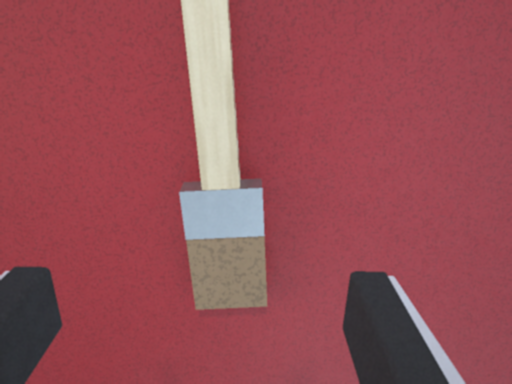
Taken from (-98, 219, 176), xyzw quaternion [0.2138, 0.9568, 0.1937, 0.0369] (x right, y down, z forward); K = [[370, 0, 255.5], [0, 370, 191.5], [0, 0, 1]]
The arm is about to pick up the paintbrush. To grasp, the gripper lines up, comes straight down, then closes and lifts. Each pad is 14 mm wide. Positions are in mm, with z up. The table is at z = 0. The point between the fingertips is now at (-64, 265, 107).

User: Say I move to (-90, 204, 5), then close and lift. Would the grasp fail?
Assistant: No

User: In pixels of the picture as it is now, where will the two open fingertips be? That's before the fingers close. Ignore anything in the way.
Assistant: (137, 6) and (296, 10)
